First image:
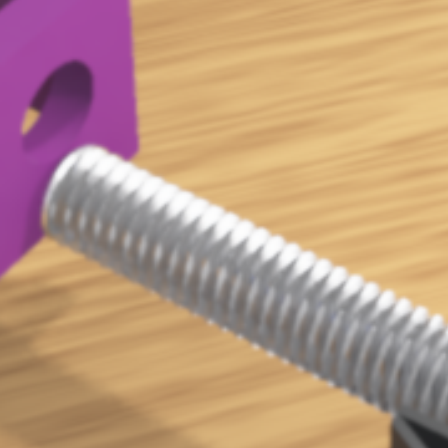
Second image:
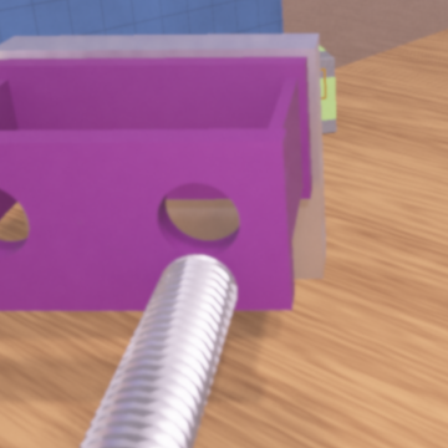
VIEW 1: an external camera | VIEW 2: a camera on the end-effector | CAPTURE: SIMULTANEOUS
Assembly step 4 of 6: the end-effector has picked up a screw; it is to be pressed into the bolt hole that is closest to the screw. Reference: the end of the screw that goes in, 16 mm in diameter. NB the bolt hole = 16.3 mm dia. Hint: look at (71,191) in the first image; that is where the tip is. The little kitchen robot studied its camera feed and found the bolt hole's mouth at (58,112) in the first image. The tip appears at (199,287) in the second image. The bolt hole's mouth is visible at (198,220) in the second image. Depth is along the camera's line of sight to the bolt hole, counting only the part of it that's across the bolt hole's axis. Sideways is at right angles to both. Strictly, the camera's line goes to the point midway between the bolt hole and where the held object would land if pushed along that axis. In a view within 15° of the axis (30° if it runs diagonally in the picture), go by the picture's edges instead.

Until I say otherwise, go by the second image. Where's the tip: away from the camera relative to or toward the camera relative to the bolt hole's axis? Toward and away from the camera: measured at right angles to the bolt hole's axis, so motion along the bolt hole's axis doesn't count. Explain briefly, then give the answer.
The second image: tip at (199,287), bolt hole at (198,220)
The first image: tip at (71,191), bolt hole at (58,112)
Let g be the gap along the axis, d the offset away from the second image's camera, and s the offset to the right in the second image
s ≈ 5.2 mm
In the second image it looks 12.3 mm out along the axis: 0.48 g + 0.88 d - 0.03 s = 12.3
In the first image it looks 6.7 mm out along the axis: 0.86 g + 0.22 d + 0.45 s = 6.7
Solving: g = 1.7 mm, d = 13.2 mm
Final answer: away
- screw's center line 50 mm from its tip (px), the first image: (351,334)
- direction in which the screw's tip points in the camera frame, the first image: [-0.84, -0.42, 0.34]
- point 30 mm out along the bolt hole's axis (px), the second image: (162,301)
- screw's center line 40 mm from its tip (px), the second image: (150,417)
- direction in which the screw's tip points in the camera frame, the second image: [0.01, -0.43, 0.90]
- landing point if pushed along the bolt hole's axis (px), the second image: (201,282)
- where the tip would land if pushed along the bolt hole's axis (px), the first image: (61,186)
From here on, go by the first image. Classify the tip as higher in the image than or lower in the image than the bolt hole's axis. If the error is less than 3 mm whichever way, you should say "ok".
lower
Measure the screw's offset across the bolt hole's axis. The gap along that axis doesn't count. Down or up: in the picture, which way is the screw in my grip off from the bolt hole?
down
